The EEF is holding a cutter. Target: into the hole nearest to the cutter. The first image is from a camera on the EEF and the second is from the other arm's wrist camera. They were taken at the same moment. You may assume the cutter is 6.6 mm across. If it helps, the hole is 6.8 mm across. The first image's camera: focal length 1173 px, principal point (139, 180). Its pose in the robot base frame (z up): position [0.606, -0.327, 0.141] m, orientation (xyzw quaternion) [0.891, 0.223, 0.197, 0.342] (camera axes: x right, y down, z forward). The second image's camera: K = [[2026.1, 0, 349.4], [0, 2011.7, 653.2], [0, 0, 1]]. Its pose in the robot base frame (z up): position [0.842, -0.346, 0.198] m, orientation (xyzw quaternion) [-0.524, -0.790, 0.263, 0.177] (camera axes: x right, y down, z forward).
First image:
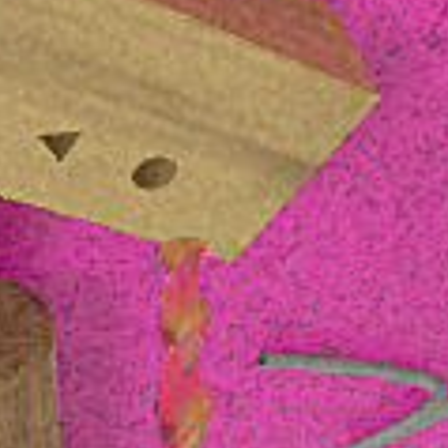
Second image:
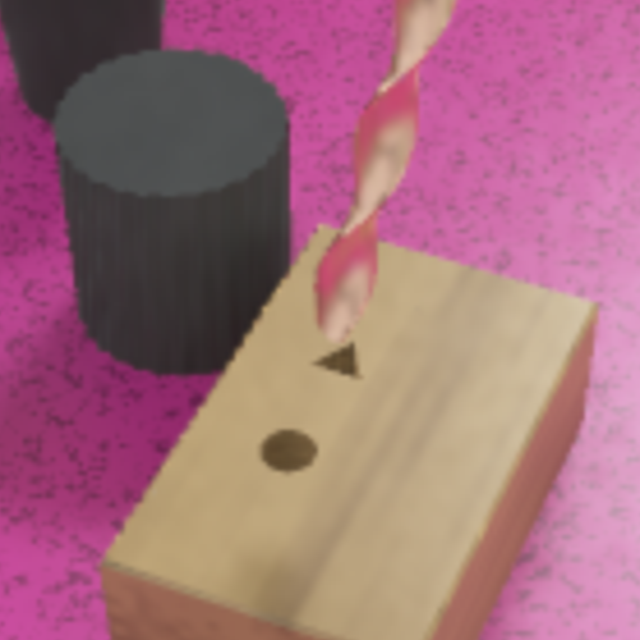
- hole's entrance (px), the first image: (154, 173)
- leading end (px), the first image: (185, 246)
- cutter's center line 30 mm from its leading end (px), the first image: (185, 391)
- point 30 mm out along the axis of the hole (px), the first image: (203, 335)
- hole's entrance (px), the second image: (288, 450)
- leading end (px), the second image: (330, 327)
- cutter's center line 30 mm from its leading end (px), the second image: (402, 72)
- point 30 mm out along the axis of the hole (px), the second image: (282, 258)
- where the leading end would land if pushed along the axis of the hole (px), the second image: (331, 445)
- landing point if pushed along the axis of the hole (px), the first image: (155, 148)
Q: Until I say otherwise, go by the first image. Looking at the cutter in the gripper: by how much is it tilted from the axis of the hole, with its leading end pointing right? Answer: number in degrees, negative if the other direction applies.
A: 9
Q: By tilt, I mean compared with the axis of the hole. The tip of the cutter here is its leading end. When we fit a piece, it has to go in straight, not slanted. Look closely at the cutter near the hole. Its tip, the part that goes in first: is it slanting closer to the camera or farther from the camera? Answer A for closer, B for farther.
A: B
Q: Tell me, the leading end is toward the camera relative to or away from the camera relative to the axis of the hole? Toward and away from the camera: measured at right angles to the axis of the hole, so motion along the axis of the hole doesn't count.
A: toward
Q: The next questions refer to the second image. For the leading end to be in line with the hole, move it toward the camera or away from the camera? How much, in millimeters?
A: toward, 0.8 mm
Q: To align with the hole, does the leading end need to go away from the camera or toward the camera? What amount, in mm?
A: toward, 0.8 mm
